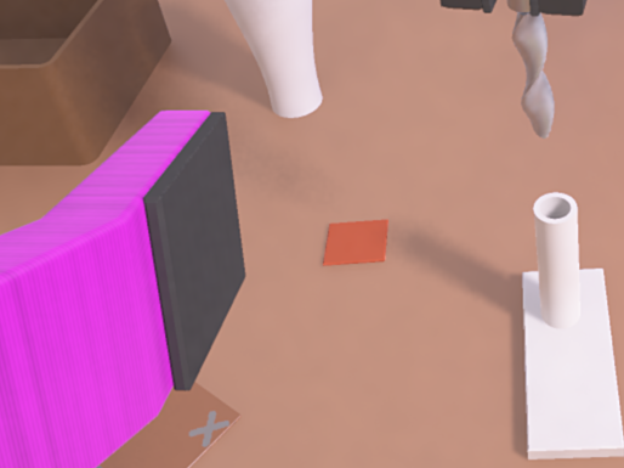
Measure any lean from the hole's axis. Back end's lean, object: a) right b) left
b

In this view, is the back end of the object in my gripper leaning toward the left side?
Yes

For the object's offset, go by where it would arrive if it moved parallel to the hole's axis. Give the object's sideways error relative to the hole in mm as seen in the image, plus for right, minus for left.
-3 mm

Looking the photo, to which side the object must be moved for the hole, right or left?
Right

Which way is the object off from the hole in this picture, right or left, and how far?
Left, 3 mm

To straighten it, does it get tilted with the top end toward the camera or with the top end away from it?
Top away

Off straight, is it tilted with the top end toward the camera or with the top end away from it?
Top toward
